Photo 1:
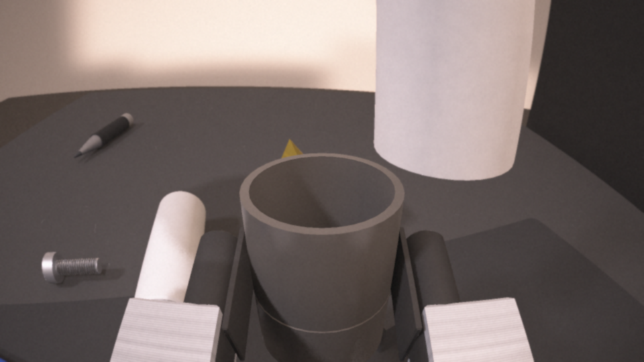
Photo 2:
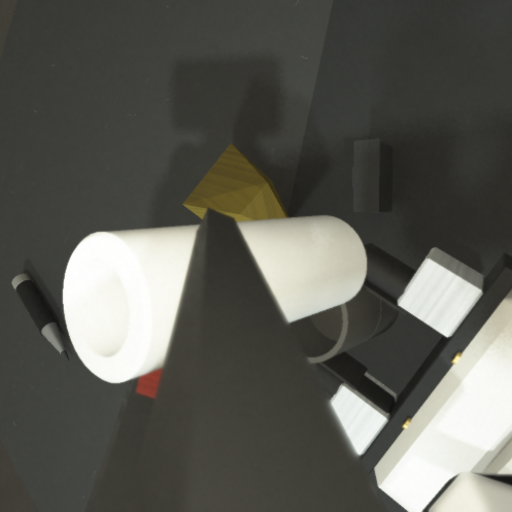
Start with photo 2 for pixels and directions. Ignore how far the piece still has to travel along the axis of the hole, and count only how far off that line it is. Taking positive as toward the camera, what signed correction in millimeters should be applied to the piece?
-22 mm
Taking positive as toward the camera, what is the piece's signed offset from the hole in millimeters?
+22 mm
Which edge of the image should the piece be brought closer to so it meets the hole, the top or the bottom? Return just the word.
bottom
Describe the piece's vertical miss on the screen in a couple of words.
Too far up
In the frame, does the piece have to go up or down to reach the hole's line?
It has to go down in the frame.
